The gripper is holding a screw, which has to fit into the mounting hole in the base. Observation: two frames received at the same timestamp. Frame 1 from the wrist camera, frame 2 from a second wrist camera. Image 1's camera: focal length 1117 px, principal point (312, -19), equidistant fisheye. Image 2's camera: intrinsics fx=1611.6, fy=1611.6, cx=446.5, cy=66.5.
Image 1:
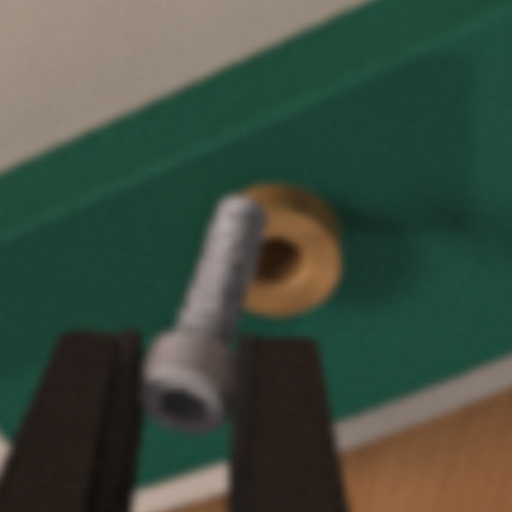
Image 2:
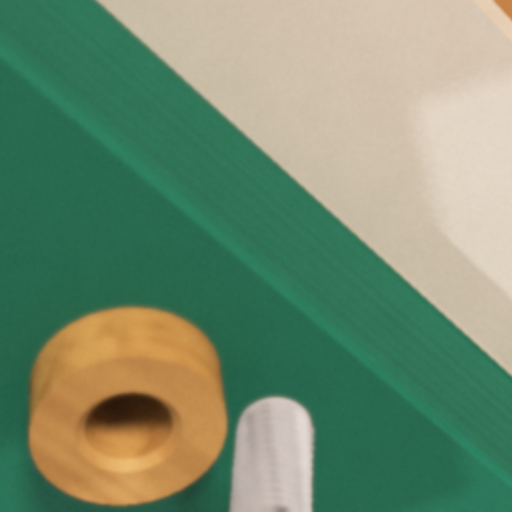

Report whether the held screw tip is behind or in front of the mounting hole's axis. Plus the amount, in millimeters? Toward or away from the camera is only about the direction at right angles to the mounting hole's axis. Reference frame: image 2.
5.5 mm in front
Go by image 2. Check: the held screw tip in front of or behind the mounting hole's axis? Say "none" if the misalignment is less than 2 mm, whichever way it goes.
in front
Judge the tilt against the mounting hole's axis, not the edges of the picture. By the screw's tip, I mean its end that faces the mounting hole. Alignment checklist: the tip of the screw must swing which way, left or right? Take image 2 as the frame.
left
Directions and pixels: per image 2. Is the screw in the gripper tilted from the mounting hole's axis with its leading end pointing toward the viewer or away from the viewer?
away
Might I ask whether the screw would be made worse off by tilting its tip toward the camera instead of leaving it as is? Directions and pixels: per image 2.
No
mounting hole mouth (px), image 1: (275, 264)
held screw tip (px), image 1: (243, 214)
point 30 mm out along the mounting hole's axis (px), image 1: (268, 425)
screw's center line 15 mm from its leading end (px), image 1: (215, 302)
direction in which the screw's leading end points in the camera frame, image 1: [0.15, -0.45, 0.88]
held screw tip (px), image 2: (275, 427)
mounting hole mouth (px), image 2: (129, 432)
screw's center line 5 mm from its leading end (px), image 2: (273, 466)
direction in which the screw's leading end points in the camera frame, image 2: [-0.06, -0.39, 0.92]
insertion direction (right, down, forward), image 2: [-0.20, -0.49, 0.85]
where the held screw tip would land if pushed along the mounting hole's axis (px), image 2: (264, 362)
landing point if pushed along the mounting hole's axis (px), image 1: (246, 180)
